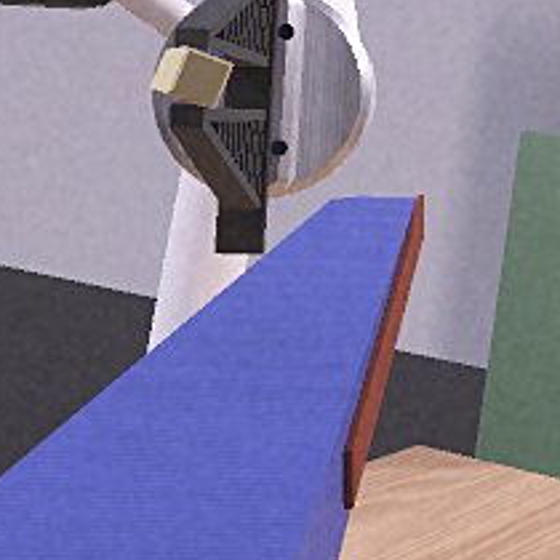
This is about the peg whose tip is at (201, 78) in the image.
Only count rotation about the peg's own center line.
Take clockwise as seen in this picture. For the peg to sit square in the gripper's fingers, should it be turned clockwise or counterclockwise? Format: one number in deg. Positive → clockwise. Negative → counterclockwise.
-18
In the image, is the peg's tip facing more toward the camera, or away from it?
Toward
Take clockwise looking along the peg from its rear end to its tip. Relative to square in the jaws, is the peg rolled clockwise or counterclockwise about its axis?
Counterclockwise
